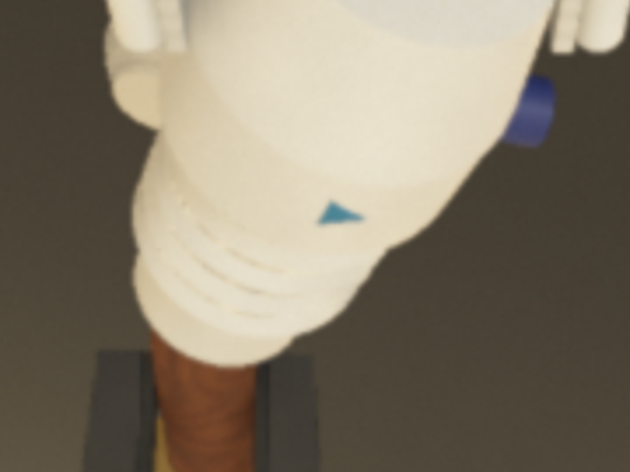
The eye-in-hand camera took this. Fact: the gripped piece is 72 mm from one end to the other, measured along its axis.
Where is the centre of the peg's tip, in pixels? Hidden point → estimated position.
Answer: [203, 334]

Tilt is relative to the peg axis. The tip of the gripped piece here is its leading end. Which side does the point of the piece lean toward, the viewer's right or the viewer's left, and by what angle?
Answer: The viewer's left, 14°

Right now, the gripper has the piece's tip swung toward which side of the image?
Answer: Left

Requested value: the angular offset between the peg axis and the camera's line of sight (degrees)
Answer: 26°

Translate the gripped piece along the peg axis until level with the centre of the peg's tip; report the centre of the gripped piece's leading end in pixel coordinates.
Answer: [224, 331]

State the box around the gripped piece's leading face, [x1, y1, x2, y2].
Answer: [134, 207, 306, 366]

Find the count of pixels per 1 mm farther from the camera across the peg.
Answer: 6.8

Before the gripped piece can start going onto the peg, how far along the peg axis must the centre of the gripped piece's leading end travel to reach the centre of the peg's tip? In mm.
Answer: 13 mm

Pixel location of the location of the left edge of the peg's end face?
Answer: [149, 337]

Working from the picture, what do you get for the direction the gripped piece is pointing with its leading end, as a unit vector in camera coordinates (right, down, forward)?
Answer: [-0.33, 0.37, 0.87]

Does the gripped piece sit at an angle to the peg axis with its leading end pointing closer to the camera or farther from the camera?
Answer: farther

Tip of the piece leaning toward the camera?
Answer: No

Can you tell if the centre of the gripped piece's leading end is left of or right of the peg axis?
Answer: right

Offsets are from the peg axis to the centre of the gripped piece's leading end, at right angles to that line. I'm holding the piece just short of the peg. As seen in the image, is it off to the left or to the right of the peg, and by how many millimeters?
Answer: To the right, 3 mm

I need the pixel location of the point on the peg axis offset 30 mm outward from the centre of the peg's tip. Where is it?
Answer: [194, 218]

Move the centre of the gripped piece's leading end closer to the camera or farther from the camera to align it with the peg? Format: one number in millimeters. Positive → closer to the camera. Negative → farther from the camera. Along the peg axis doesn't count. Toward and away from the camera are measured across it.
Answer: 0
